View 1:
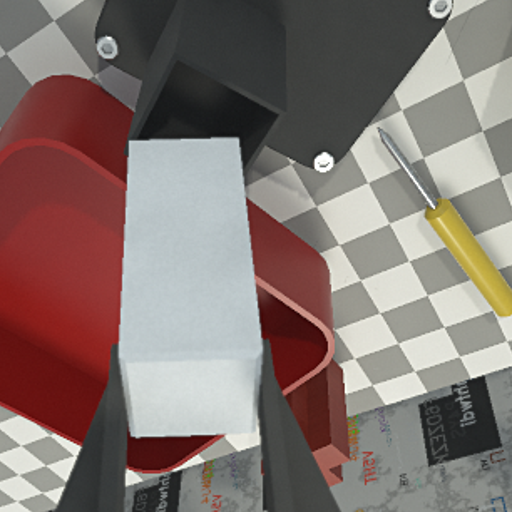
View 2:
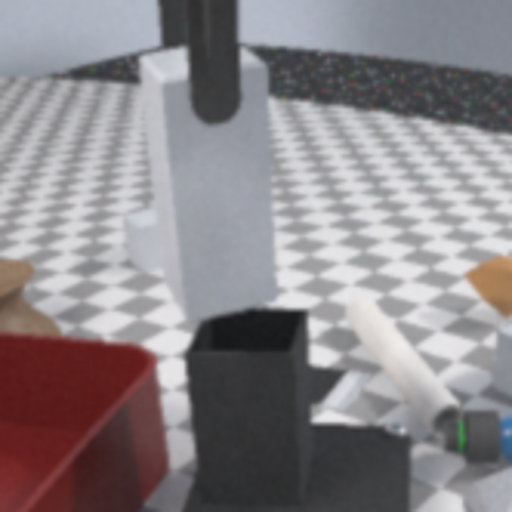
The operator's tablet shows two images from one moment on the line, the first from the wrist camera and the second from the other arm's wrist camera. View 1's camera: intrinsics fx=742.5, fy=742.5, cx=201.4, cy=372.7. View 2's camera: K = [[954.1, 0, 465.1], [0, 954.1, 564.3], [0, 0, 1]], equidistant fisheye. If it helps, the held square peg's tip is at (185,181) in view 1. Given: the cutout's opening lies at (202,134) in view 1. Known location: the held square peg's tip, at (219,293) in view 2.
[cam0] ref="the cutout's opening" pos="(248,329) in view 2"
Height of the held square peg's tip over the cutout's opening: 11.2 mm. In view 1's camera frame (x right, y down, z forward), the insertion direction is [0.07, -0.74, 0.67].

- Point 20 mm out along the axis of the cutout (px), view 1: (196,179)
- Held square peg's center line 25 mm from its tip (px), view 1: (187,249)
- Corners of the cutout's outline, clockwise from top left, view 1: (177,59), (279,114), (224,198), (129,152)
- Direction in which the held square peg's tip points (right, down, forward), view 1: [-0.03, -0.77, 0.64]
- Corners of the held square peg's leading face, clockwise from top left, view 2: (169,285), (246,266), (272,302), (190,323)
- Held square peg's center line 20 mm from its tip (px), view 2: (213,228)
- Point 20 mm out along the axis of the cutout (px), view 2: (244,263)
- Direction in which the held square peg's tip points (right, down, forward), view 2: [-0.06, 0.69, 0.72]
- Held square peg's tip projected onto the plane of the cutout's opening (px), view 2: (222,329)
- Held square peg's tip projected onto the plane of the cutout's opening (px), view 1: (189,157)
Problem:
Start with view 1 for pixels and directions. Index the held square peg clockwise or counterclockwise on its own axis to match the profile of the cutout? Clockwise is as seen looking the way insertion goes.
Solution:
Clockwise
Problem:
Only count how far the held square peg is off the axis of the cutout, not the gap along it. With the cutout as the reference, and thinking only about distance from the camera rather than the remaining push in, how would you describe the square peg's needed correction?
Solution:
Closer to the camera
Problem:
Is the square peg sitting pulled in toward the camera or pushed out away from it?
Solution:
Pushed out away from the camera, 7.0 mm.
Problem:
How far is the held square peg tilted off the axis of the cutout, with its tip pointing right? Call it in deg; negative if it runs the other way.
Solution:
-6
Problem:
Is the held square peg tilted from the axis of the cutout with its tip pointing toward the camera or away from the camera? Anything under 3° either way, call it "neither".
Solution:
neither
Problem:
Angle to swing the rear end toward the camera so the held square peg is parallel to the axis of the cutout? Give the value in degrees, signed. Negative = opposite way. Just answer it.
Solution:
2
